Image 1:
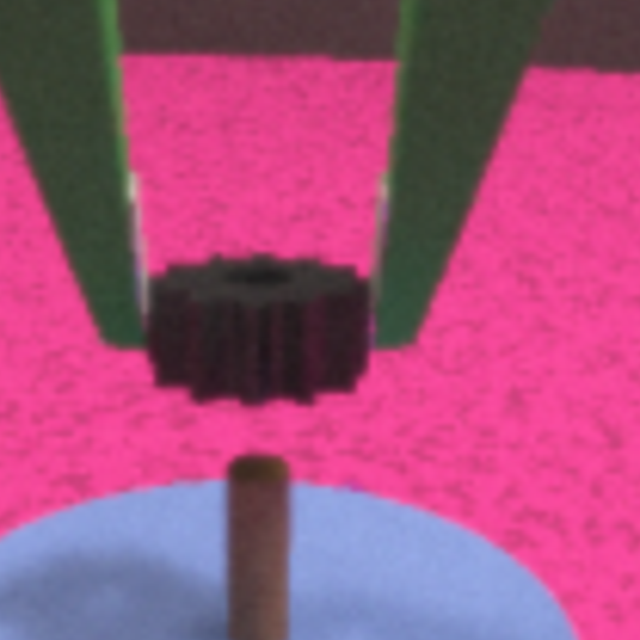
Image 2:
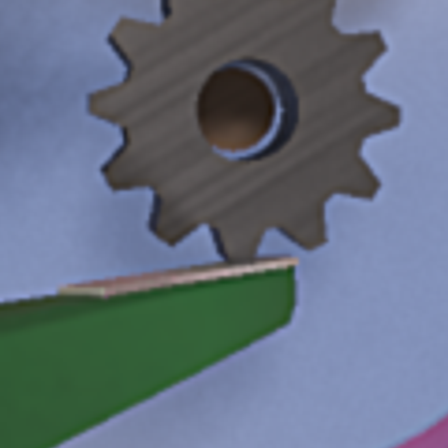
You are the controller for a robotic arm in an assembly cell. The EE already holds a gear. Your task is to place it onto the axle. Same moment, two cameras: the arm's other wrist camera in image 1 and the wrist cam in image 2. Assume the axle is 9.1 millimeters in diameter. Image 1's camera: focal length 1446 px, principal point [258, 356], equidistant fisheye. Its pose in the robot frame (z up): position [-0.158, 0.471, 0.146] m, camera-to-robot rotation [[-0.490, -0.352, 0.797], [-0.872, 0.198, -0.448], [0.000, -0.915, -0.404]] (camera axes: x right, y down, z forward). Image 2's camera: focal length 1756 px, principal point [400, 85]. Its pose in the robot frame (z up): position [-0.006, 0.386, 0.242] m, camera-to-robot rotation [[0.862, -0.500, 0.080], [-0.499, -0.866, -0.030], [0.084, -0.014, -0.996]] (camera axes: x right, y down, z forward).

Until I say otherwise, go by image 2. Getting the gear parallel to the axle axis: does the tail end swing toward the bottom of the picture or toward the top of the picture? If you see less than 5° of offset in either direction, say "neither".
neither

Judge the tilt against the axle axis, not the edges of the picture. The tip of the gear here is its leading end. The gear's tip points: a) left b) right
a

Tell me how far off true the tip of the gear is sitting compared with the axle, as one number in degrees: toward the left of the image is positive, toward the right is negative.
6°

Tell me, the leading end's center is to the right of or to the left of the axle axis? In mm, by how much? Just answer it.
0 mm
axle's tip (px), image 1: [258, 467]
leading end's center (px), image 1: [258, 374]
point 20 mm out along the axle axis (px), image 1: [258, 330]
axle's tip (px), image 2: [233, 109]
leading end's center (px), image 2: [233, 110]
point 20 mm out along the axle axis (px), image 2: [231, 109]
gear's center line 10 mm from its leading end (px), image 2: [244, 109]
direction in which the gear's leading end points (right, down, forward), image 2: [-0.20, 0.02, 0.98]
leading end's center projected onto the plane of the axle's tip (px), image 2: [234, 110]
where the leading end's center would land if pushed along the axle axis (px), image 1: [258, 467]

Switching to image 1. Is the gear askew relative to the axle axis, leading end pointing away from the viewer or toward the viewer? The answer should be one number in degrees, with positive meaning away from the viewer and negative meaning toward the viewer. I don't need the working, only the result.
-6

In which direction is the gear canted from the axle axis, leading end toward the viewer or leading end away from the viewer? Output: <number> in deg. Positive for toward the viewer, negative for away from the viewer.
+6
